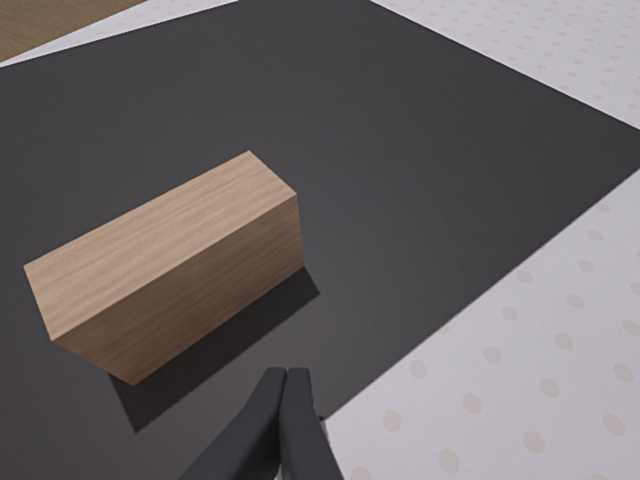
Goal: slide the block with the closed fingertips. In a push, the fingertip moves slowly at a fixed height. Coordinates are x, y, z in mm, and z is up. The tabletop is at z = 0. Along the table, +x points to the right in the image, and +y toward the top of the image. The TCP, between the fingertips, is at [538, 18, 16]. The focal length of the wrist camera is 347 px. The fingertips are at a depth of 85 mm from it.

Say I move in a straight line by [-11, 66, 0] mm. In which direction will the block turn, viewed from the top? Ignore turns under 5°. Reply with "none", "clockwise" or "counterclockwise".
counterclockwise
